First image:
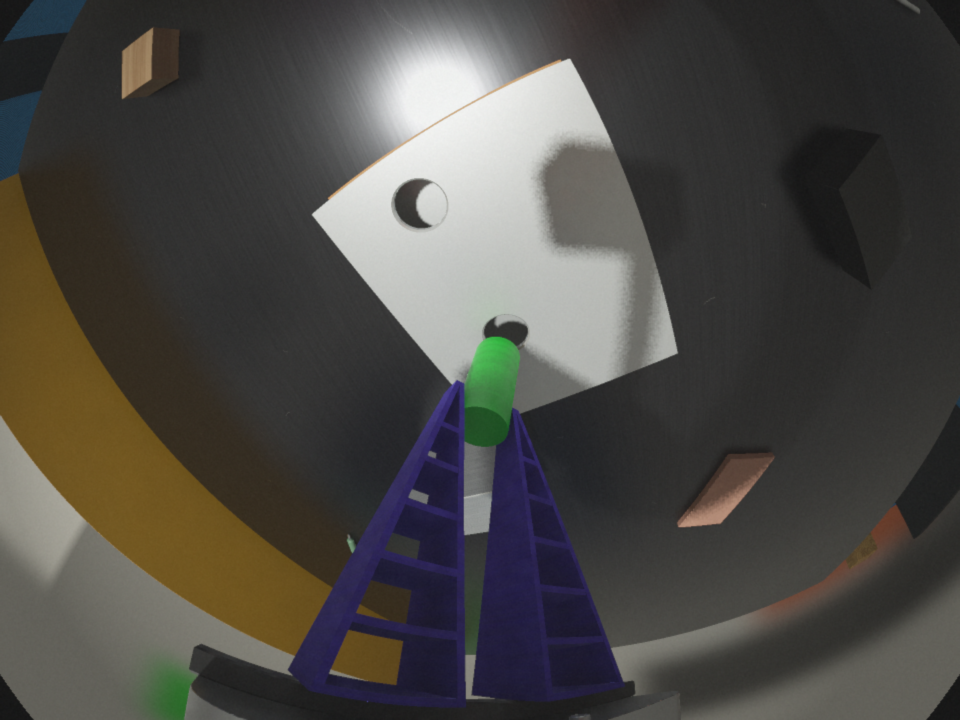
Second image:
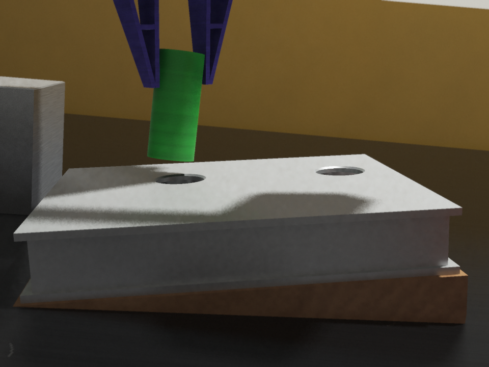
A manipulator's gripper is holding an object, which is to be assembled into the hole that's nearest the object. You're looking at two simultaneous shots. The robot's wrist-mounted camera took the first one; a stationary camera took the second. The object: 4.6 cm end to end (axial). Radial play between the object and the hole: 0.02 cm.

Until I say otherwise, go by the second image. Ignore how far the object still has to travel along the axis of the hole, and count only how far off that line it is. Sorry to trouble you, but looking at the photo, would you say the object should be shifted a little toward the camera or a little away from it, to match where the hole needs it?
toward
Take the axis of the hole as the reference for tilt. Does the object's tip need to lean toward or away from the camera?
It needs to lean away from the camera.
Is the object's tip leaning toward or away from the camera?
It's leaning toward the camera.
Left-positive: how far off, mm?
4 mm
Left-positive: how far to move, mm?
-4 mm
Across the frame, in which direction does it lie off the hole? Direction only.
left
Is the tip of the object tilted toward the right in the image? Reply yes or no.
no
